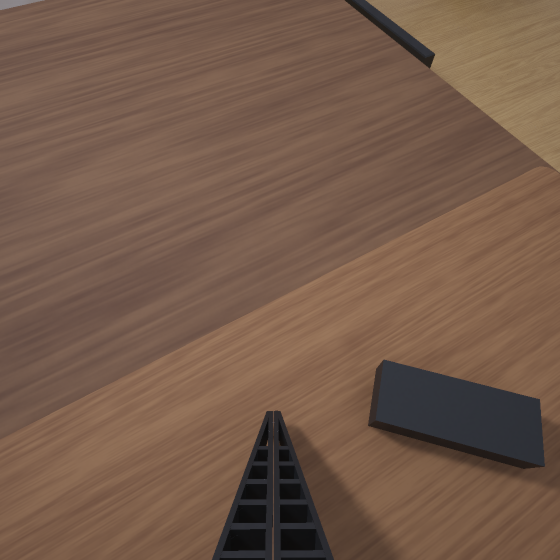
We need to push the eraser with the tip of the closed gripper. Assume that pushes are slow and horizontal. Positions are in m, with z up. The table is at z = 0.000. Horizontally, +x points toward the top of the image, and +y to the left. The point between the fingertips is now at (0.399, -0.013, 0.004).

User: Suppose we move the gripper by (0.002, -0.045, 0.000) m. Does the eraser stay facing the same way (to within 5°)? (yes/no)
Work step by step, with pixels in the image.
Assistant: The push goes from (273, 419) to (388, 414).
In the image, it goes mostly right.
The center of mass is at (452, 412).
The push's line passes through the center of mass.
Pushing right, through the center of mass, slides it with almost no turn.
Answer: yes

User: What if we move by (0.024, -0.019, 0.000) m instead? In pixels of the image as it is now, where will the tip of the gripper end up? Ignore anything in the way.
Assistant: (319, 360)
